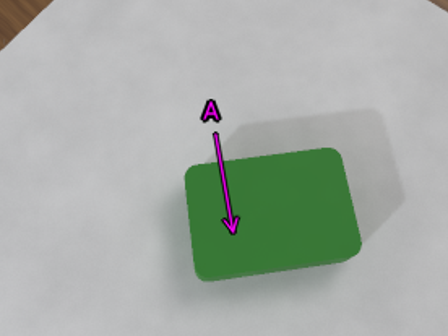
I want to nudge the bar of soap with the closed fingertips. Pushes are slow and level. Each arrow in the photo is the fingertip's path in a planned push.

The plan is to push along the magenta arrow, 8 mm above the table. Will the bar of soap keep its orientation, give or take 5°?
No
